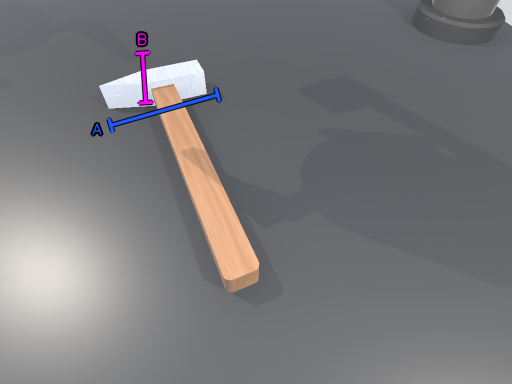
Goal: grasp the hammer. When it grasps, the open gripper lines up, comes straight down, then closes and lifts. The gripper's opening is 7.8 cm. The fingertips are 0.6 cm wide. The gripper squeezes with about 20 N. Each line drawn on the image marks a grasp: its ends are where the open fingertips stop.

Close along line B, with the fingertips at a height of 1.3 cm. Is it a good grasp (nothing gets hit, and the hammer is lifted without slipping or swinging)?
Yes

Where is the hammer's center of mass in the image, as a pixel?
(167, 92)
